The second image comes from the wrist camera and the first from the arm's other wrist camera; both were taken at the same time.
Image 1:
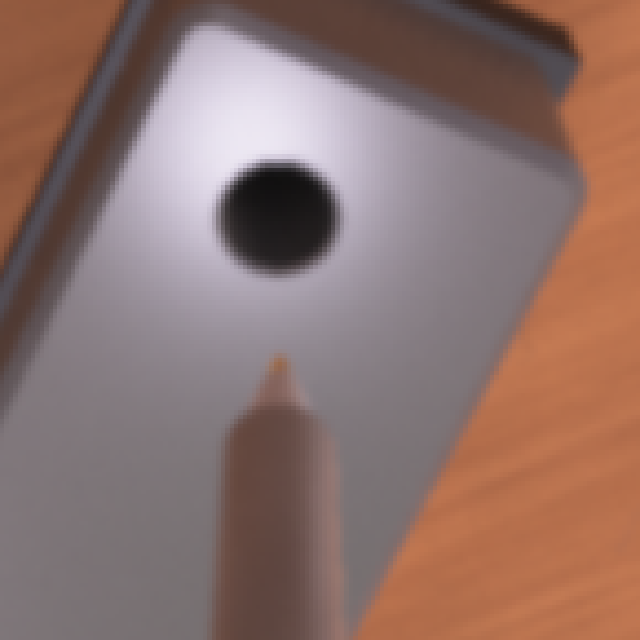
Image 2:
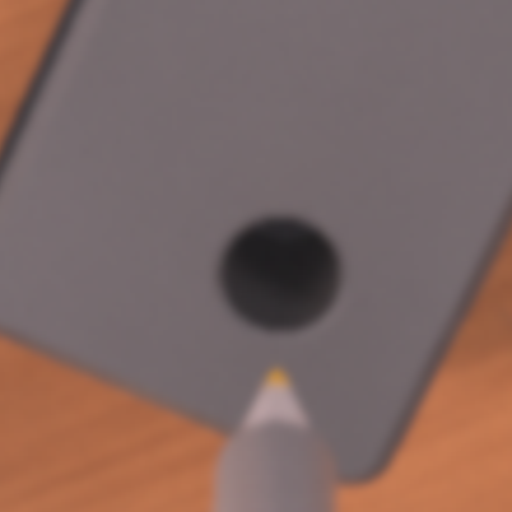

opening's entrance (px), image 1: (278, 218)
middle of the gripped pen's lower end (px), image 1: (279, 359)
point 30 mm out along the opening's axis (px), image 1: (281, 392)
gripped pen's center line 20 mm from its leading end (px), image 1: (278, 494)
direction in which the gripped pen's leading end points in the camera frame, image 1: [-0.01, -0.24, 0.97]
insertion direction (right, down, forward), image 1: [-0.03, -0.28, 0.96]
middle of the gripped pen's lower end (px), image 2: (276, 375)
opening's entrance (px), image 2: (281, 278)
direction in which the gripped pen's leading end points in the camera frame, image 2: [-0.01, -0.24, 0.97]
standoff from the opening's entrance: 22.9 mm
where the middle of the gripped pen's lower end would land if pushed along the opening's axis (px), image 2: (282, 264)
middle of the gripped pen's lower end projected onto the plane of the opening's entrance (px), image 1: (277, 230)
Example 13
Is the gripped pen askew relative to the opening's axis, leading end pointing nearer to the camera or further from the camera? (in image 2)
nearer
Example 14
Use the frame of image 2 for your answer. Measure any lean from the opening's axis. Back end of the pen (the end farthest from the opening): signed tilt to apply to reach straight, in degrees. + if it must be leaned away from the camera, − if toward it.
-2.2°
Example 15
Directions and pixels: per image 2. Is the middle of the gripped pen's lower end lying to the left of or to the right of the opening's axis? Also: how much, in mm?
0.0 mm
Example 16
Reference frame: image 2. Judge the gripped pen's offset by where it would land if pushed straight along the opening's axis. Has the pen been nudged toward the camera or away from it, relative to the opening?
Toward it
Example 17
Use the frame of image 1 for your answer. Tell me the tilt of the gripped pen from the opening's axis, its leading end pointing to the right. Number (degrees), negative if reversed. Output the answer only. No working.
+0.7
